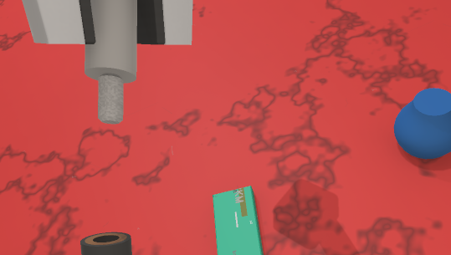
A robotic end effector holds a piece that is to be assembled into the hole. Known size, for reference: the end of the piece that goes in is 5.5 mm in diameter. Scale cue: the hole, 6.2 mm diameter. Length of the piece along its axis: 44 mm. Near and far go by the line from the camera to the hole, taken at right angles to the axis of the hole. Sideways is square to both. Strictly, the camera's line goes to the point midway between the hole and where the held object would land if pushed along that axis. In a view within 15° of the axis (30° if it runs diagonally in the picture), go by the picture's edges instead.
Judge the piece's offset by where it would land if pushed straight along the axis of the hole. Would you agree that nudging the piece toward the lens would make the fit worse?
Yes

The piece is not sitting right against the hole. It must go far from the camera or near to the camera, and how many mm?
Far from the camera, by 1.5 mm.

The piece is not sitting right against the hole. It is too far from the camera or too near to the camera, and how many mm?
Too near to the camera, by 1.5 mm.

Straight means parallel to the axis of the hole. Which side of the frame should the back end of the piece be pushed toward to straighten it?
Left

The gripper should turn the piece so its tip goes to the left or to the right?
So the tip goes to the right.

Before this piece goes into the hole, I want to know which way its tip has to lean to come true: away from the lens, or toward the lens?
Away from the lens

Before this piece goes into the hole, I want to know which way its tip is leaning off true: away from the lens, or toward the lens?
Toward the lens

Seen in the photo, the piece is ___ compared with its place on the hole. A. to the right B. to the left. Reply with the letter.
A
